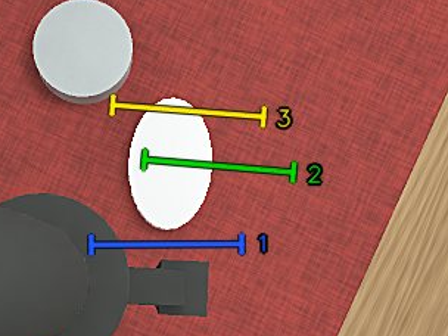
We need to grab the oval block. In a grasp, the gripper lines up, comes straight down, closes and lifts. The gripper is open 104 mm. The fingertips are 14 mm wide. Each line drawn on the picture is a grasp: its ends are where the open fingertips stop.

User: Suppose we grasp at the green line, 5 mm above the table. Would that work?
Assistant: No
